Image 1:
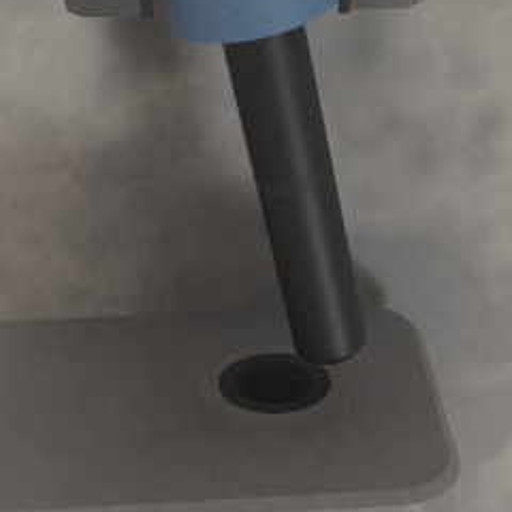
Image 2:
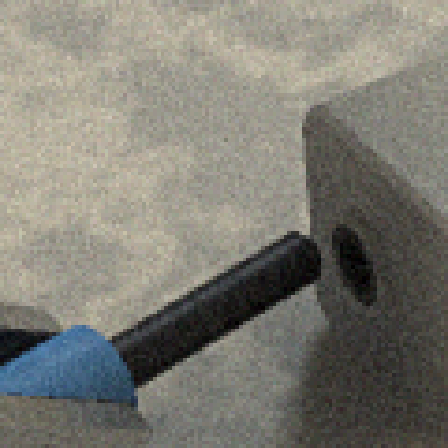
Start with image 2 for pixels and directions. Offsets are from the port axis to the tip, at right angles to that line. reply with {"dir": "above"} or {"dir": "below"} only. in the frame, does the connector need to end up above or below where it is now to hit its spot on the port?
{"dir": "below"}
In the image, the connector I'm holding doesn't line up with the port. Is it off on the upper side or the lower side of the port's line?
upper
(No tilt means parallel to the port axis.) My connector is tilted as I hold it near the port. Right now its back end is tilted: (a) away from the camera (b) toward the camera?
b
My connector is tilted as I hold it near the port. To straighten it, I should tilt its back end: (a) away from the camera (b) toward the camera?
a
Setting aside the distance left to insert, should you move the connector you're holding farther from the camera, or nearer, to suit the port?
Nearer
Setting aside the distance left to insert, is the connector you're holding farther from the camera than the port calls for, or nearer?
Farther
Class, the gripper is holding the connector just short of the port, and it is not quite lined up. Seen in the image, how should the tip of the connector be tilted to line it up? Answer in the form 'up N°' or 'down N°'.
down 7°
